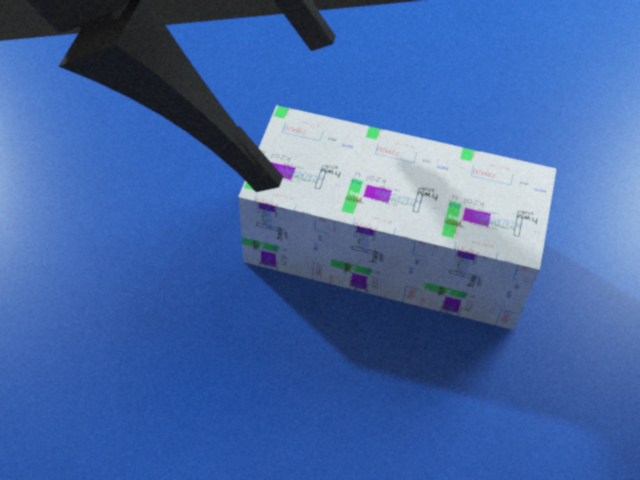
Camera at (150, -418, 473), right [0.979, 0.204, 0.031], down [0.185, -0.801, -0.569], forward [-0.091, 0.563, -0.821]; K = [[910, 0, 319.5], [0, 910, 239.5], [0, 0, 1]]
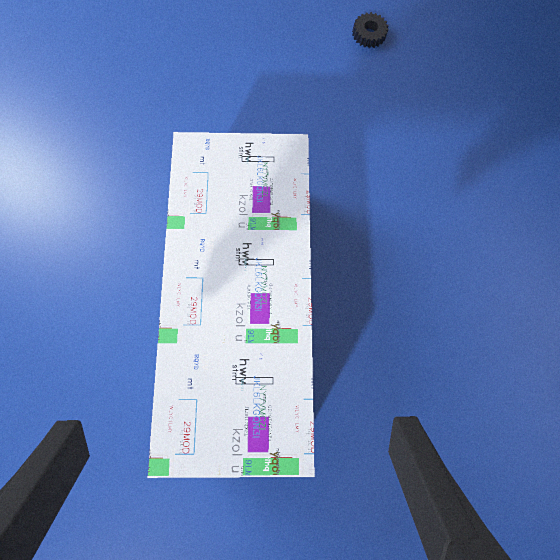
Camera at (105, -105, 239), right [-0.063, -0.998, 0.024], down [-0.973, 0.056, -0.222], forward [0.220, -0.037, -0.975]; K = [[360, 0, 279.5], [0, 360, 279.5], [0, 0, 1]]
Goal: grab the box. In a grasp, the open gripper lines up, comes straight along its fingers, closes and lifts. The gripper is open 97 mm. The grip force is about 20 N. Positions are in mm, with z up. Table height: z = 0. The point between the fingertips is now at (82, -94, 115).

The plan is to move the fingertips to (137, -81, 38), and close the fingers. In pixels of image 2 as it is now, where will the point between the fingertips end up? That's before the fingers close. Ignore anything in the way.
(224, 306)

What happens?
It's held firmly, and lifts cleanly.

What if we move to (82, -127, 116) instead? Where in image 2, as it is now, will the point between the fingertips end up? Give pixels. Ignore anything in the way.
(343, 429)

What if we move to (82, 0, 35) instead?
(75, 418)

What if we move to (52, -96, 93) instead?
(254, 514)

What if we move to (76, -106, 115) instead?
(278, 455)
